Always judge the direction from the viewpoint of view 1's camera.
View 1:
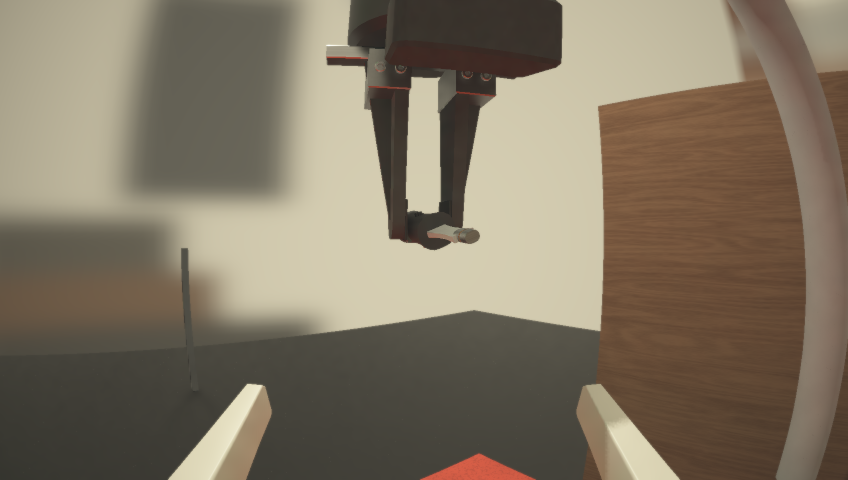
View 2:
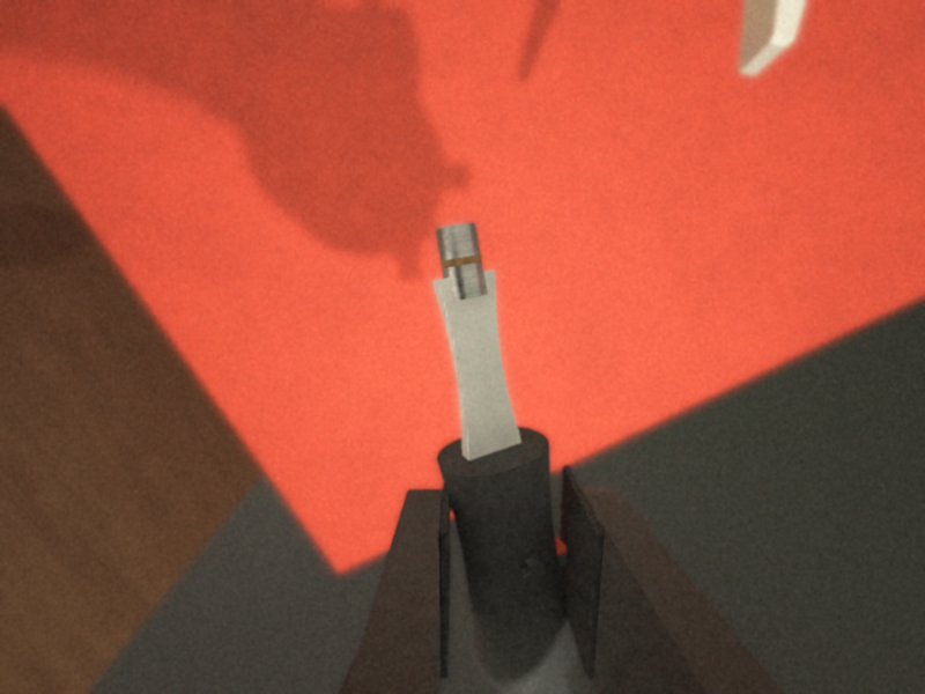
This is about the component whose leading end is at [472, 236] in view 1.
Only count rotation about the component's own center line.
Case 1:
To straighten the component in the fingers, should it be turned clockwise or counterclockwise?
clockwise
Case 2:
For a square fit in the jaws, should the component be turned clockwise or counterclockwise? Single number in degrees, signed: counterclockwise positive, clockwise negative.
-21.8
